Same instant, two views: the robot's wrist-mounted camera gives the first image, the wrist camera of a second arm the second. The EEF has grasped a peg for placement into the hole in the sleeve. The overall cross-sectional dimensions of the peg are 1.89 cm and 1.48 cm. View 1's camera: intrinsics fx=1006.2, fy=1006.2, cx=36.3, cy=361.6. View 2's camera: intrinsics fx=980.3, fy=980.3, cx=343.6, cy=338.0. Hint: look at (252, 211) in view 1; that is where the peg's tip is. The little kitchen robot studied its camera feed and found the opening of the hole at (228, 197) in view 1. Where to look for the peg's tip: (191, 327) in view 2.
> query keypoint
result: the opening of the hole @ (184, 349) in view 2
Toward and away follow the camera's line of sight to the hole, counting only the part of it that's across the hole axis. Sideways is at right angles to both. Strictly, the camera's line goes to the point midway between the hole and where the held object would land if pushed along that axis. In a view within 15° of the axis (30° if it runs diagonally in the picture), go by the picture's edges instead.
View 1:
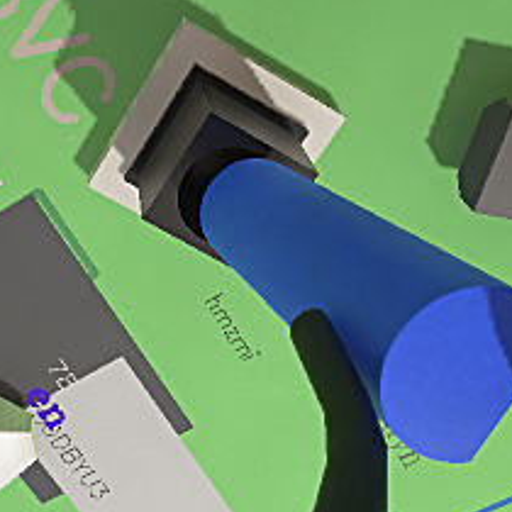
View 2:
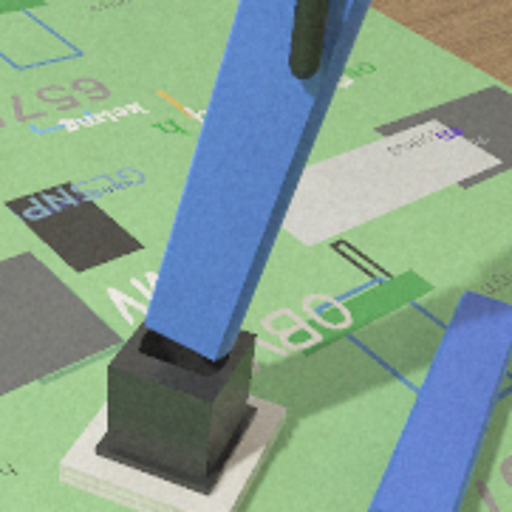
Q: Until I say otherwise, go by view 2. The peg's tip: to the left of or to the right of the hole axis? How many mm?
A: Right, 0.9 mm

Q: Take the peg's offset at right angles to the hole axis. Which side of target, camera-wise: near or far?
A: Near.

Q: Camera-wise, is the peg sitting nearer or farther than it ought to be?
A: nearer

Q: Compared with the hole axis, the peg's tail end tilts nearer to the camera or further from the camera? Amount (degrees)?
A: Nearer, 5°

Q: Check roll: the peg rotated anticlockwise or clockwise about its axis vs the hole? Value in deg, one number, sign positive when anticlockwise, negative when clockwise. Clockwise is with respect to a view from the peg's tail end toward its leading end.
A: 0

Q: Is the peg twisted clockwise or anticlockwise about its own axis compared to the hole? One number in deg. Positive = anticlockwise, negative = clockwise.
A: 0
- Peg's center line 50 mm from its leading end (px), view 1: (351, 285)
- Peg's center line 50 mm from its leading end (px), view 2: (258, 133)
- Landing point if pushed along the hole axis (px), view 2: (188, 359)
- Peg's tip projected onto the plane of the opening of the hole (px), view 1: (246, 194)
